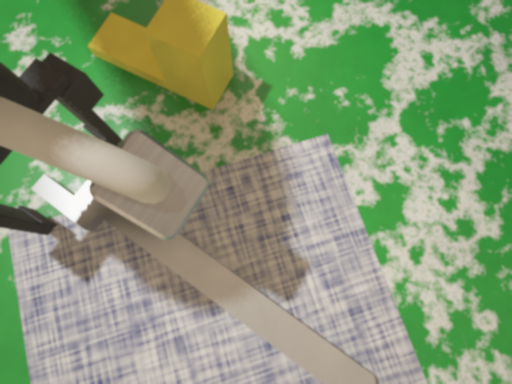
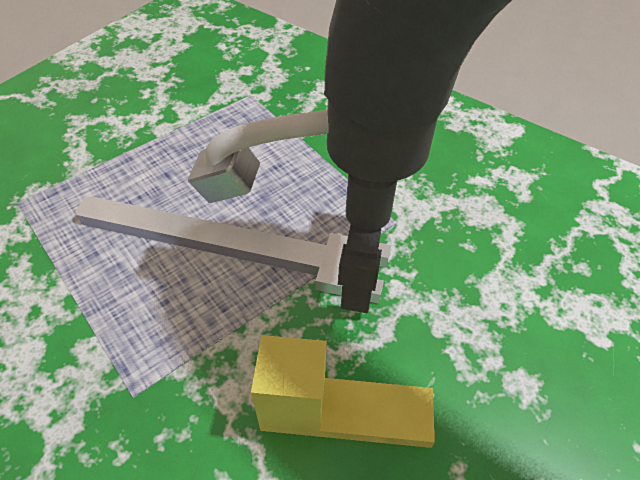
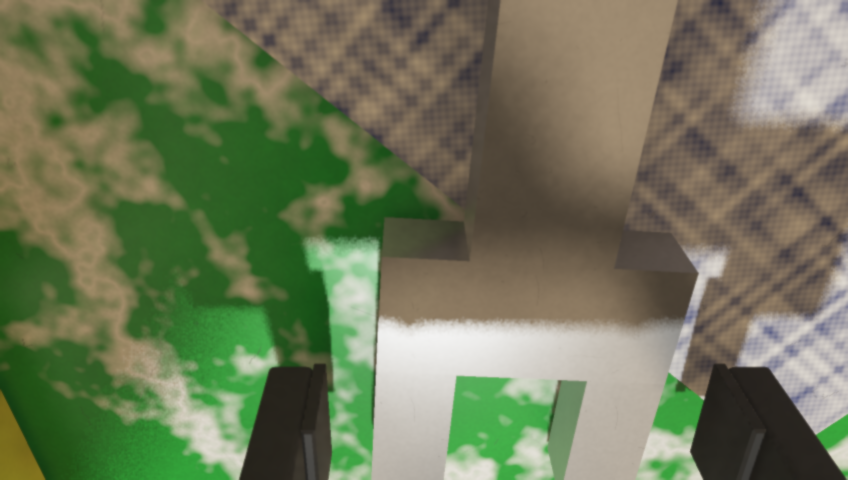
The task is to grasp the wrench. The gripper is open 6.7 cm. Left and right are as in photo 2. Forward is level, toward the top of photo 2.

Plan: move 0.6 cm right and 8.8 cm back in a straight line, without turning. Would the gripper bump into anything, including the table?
Yes.
